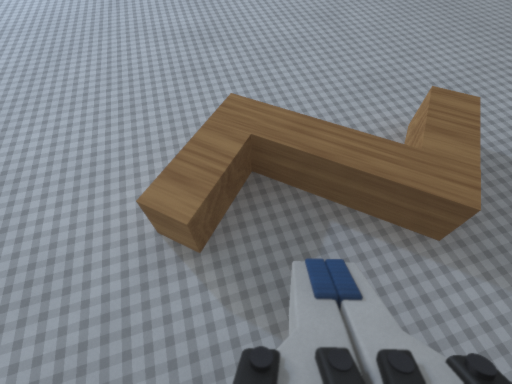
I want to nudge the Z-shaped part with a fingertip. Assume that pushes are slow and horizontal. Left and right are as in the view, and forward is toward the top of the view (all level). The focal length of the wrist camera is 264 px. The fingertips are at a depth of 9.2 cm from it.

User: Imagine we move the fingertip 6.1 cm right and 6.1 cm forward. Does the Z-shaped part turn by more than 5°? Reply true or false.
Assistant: true

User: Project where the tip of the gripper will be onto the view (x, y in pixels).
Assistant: (429, 157)

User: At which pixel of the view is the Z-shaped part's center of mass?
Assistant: (327, 161)

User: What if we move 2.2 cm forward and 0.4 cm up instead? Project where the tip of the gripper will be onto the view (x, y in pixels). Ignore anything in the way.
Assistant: (315, 227)

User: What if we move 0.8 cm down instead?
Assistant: (316, 296)

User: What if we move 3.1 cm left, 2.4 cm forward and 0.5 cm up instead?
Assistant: (234, 222)
